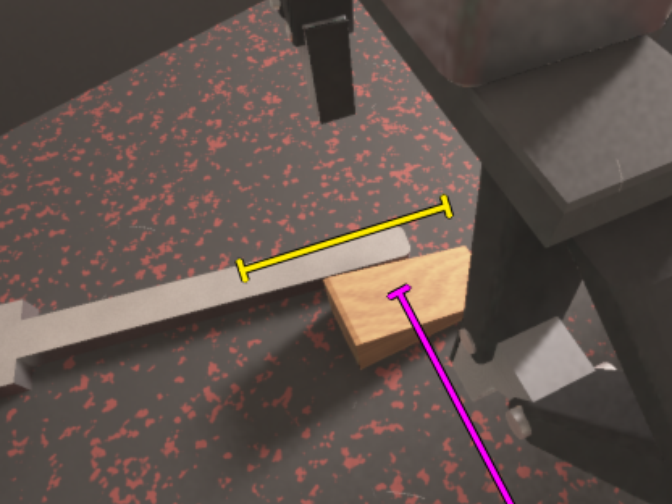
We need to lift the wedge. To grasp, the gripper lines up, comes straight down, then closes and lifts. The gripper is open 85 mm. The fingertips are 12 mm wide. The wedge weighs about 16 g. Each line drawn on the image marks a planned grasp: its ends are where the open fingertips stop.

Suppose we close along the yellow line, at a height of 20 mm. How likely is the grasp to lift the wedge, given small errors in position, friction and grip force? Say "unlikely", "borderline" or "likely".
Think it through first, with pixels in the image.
Open fingertips: (242, 270) and (446, 206)
Way in: clear.
Between the pads: nothing. They close 10 mm to the side of it.
Answer: unlikely
